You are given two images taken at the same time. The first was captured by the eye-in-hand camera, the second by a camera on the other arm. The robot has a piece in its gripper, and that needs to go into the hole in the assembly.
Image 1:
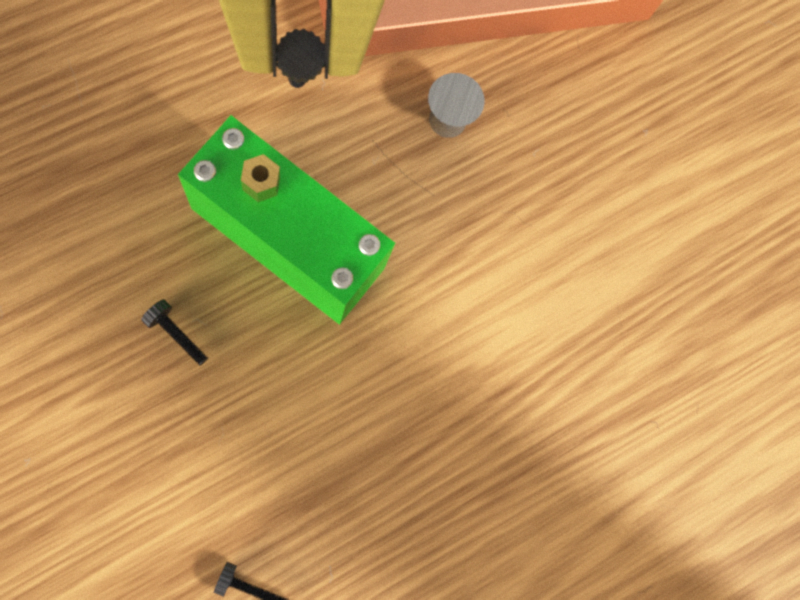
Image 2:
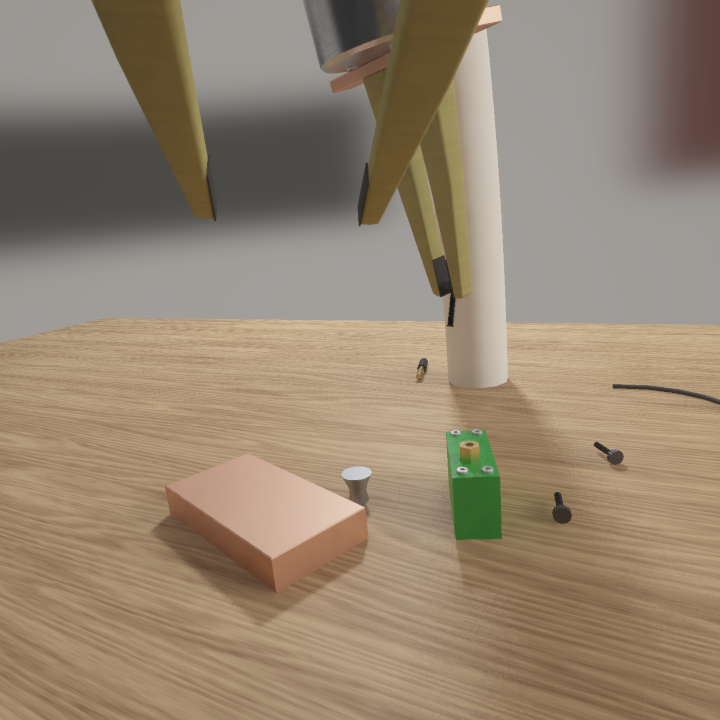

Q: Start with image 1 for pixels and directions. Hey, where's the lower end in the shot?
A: (297, 78)
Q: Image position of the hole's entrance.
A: (260, 173)
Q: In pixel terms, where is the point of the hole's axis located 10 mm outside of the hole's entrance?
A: (258, 161)
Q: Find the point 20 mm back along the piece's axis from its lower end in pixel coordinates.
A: (300, 57)
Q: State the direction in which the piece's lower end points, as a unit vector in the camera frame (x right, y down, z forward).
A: [-0.14, -0.03, 0.99]
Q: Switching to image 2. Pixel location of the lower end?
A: (450, 326)
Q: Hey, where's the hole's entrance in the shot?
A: (469, 444)
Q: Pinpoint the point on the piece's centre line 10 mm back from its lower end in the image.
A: (452, 307)
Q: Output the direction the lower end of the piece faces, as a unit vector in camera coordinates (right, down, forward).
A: [-0.08, 0.99, 0.11]
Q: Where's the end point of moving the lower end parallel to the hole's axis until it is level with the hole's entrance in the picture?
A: (455, 439)
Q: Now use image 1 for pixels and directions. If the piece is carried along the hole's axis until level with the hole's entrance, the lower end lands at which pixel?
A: (297, 173)
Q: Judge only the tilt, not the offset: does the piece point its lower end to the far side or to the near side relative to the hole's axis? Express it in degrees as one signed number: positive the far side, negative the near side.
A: 12.6
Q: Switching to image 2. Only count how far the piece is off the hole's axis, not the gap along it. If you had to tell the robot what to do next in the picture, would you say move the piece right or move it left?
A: I'd say move it right.
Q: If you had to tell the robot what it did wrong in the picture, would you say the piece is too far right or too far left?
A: I'd say it's too far left.
